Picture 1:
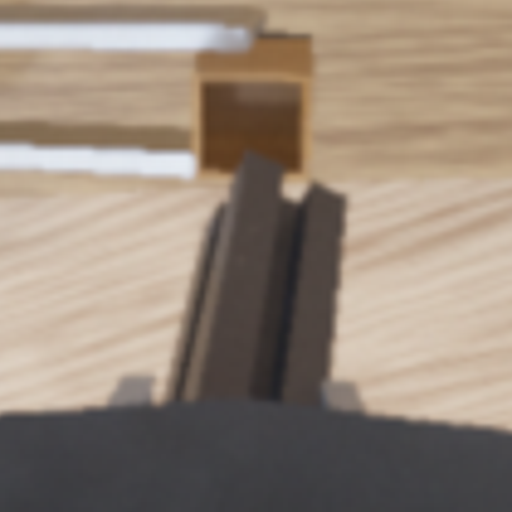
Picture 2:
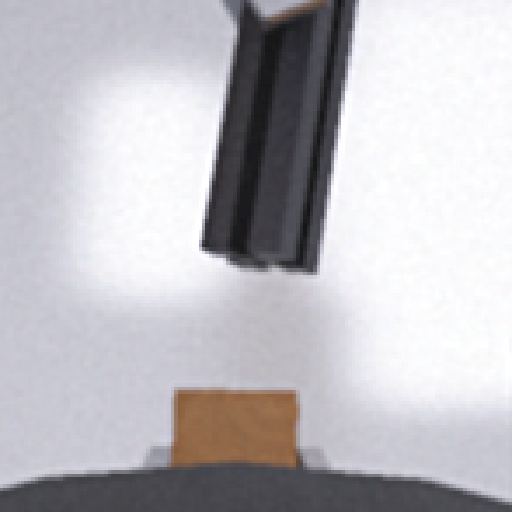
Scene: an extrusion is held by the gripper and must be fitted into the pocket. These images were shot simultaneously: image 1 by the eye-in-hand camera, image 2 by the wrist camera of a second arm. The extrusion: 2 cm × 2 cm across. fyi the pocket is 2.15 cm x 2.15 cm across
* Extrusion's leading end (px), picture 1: (274, 211)
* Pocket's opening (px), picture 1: (253, 127)
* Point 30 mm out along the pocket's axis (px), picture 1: (252, 194)
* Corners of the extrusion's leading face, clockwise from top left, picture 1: (248, 150), (348, 196), (299, 269), (203, 227)
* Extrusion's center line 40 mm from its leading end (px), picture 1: (249, 360)
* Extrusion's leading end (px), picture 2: (259, 262)
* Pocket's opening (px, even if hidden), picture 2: (240, 397)
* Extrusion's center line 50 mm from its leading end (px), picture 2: (292, 59)
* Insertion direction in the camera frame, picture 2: [-0.03, 1.00, -0.07]
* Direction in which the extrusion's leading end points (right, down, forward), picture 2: [-0.16, 0.99, 0.05]
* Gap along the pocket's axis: 31.0 mm
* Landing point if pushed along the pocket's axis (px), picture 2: (255, 400)
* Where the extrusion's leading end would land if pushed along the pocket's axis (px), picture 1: (273, 140)
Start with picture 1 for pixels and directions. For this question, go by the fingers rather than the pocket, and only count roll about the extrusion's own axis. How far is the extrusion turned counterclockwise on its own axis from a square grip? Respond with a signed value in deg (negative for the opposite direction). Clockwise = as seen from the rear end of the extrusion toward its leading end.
-24
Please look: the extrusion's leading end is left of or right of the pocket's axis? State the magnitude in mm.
Right, 4.1 mm
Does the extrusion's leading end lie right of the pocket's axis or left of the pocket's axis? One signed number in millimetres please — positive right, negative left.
4.1
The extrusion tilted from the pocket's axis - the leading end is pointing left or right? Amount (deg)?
Right, 6 degrees
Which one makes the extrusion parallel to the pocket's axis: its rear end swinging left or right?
Right
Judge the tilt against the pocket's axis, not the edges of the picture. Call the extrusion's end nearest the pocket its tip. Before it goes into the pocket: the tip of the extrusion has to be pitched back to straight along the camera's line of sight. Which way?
Away from the lens
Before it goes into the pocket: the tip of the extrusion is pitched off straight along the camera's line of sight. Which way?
Toward the lens
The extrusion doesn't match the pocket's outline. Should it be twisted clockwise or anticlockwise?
anticlockwise
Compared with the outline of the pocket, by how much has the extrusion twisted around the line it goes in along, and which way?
Clockwise, 24°.
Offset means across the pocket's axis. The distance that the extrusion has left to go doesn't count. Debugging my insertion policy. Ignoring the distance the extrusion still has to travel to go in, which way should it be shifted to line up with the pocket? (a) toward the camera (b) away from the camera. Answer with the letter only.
a
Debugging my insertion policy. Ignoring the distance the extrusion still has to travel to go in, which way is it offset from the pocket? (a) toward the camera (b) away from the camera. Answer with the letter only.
b
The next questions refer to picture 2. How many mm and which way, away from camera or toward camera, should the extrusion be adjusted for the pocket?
4.0 mm toward the camera.
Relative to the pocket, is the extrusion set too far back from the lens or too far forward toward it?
Too far back from the lens, 4.0 mm.
